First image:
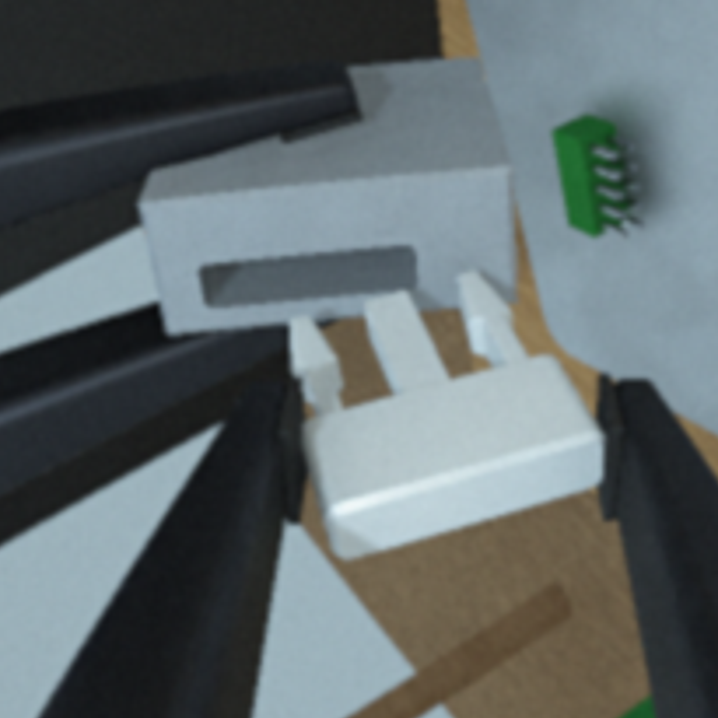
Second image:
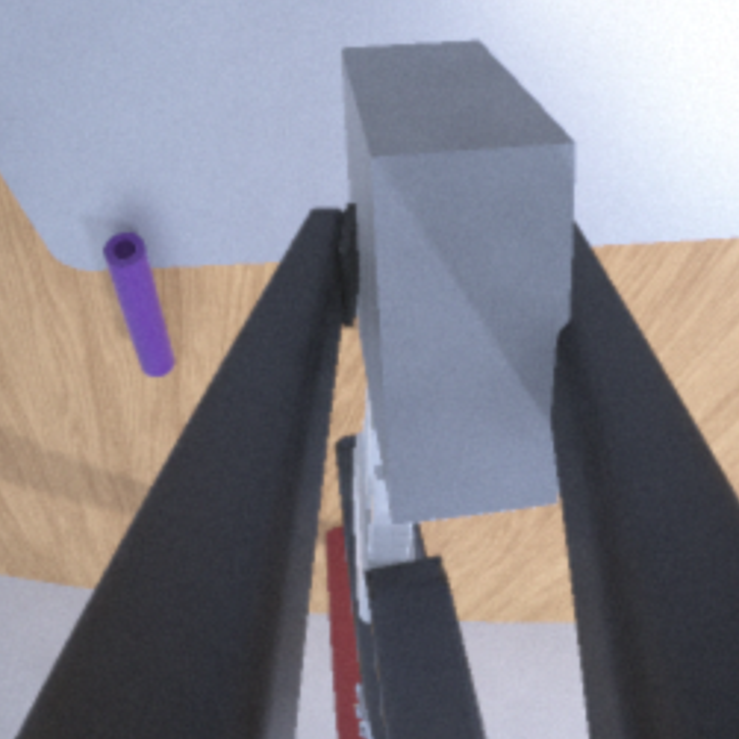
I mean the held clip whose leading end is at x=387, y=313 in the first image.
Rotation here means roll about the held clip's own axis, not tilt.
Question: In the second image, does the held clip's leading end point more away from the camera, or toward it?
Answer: toward
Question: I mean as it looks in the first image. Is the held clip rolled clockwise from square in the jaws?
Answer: no
